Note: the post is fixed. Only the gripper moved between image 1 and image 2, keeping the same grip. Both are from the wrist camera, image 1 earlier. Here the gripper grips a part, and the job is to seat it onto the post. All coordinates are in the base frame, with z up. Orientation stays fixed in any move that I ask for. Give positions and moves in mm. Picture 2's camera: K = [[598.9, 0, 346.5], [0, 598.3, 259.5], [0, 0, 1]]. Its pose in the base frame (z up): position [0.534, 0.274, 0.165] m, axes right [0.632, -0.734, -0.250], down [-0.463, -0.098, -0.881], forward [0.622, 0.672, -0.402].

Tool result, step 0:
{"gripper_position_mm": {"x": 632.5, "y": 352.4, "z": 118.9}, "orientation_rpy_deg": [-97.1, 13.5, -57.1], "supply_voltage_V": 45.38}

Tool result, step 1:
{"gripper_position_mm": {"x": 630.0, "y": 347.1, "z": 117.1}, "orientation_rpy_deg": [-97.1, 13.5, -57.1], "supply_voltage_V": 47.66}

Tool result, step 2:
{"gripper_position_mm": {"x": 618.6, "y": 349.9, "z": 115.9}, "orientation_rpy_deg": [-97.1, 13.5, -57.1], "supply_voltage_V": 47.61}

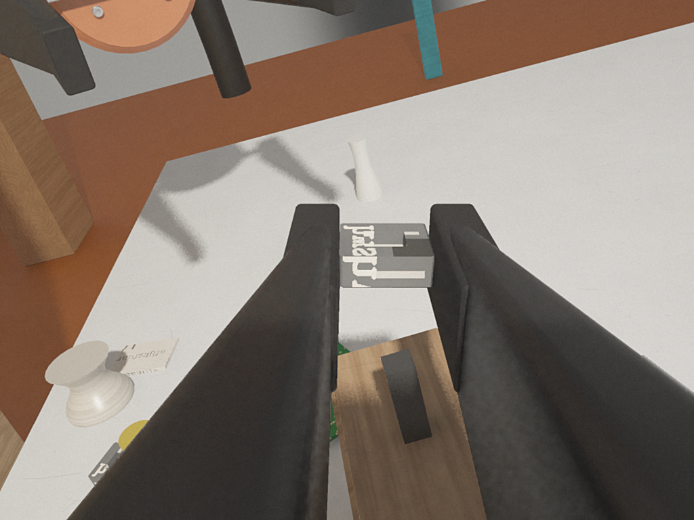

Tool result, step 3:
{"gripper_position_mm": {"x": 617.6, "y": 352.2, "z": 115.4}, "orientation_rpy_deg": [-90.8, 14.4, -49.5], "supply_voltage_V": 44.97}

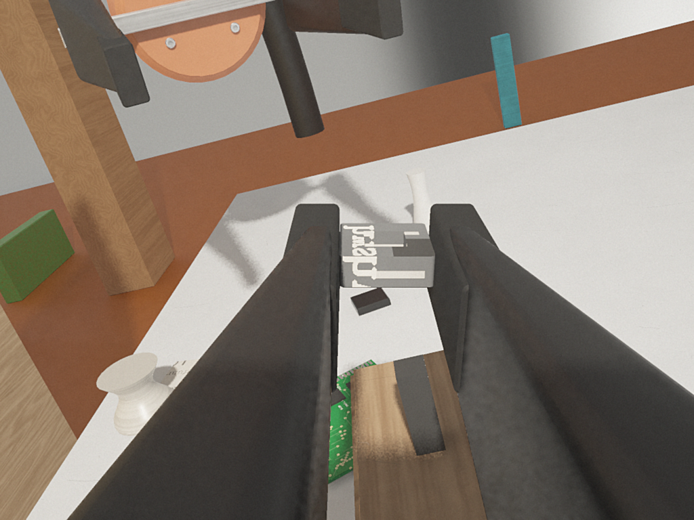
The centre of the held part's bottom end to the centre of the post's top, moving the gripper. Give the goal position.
{"x": 617.0, "y": 351.5, "z": 91.3}
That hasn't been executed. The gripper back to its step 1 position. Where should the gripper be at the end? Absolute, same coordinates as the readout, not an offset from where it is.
{"x": 630.0, "y": 347.1, "z": 117.1}
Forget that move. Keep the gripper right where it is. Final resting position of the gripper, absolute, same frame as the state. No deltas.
{"x": 617.6, "y": 352.2, "z": 115.4}
